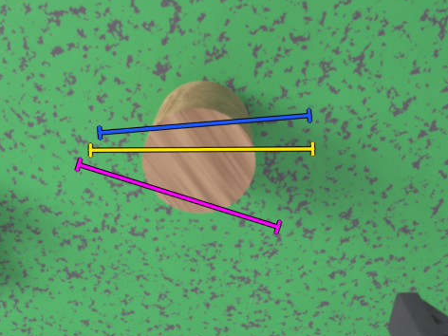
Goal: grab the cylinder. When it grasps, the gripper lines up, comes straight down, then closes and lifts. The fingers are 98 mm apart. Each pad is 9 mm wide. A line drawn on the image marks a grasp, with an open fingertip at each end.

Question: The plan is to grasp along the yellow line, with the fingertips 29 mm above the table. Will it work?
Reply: Yes
